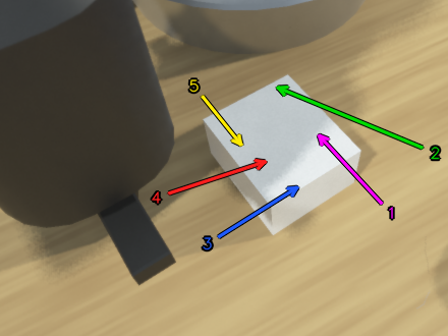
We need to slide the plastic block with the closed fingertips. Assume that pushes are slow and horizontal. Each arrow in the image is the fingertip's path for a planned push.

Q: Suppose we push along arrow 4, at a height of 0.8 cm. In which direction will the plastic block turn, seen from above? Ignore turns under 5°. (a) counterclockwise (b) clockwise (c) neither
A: c
